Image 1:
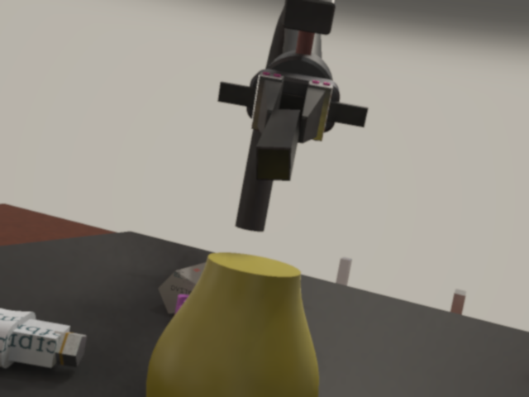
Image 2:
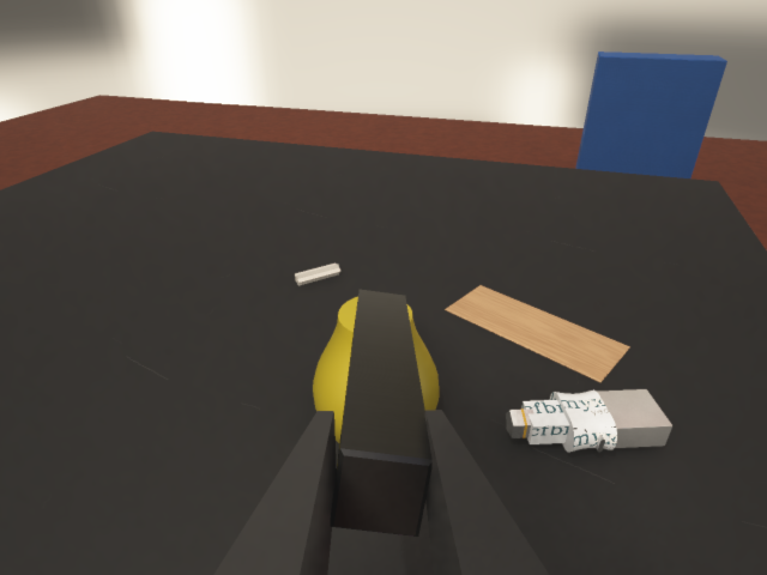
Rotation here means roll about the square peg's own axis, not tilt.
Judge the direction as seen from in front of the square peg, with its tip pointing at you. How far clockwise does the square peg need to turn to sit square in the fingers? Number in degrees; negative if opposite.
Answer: 8

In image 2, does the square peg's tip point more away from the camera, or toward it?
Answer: away

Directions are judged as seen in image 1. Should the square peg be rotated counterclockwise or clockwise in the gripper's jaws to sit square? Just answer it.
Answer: clockwise

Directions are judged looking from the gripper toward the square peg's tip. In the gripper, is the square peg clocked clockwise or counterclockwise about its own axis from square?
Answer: clockwise
